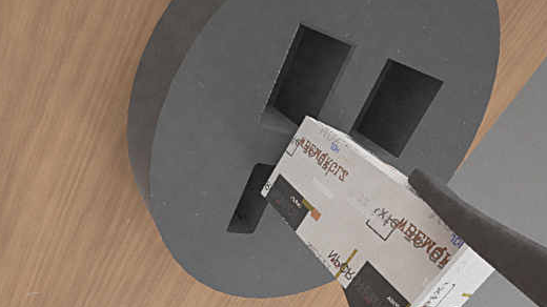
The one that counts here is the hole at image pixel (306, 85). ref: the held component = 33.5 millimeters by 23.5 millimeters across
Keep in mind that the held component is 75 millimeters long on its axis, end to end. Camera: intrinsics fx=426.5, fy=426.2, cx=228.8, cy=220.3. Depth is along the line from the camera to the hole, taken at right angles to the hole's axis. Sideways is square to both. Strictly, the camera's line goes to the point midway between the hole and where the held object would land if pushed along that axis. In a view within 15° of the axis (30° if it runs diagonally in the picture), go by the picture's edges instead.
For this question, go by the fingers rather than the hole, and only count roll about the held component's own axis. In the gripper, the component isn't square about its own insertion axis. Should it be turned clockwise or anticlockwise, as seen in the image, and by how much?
anticlockwise, 7.7°
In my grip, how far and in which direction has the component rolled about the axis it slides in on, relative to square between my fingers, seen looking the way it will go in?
7.7° clockwise
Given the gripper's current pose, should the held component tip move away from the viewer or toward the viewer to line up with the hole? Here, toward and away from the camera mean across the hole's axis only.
toward
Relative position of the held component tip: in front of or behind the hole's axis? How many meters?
behind, 0.021 m
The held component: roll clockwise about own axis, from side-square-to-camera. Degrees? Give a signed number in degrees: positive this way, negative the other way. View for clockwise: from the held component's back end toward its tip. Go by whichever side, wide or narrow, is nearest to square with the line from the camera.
-14.9
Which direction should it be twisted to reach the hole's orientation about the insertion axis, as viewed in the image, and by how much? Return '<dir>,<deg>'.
counterclockwise,7.7
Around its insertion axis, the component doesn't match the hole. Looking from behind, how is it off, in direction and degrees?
Clockwise by 7.7°
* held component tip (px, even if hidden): (302, 162)
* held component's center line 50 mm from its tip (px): (388, 238)
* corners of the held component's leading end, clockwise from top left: (305, 117), (342, 135), (300, 201), (262, 189)
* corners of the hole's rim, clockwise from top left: (301, 24), (354, 46), (310, 136), (259, 124)
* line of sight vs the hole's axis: 39.6 degrees
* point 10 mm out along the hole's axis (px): (322, 96)
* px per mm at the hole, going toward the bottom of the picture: 3.0
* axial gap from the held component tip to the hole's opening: 0.001 m
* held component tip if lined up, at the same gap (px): (308, 86)
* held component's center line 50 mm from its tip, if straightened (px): (388, 238)
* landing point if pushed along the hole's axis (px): (301, 161)
